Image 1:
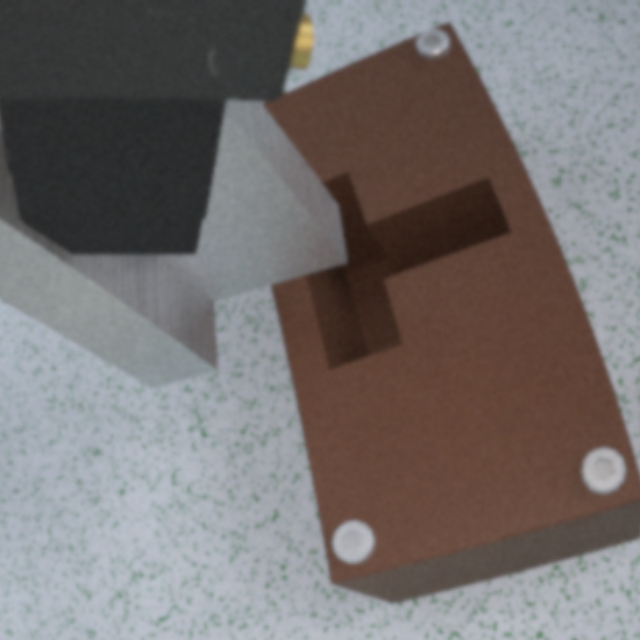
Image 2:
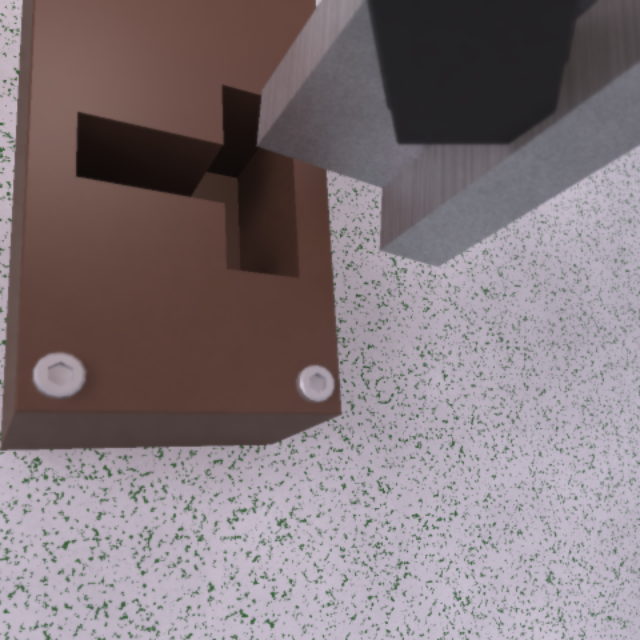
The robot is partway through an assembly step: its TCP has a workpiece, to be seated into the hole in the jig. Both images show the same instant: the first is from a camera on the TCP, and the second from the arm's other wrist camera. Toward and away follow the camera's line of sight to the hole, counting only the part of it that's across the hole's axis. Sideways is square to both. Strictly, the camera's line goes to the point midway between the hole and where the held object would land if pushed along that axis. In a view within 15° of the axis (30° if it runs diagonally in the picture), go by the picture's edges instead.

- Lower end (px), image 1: [244, 267]
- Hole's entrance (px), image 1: [401, 241]
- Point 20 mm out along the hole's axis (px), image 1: [364, 181]
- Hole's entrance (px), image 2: [195, 167]
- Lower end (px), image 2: [353, 155]
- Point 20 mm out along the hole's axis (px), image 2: [229, 110]
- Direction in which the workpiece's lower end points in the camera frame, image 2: [-0.58, 0.22, 0.78]
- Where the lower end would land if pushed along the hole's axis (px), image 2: [324, 186]
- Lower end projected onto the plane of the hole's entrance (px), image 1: [277, 299]

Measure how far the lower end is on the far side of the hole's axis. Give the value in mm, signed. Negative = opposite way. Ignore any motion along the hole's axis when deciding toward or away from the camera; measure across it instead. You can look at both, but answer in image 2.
15.2

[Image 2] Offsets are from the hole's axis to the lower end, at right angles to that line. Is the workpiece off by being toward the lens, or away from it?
Away from the lens, 15.2 mm.

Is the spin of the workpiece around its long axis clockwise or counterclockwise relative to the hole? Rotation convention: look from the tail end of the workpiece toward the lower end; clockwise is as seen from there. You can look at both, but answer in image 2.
Clockwise

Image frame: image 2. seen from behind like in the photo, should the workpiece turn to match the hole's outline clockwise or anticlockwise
anticlockwise

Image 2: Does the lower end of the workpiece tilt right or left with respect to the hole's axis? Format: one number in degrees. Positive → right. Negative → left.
-1
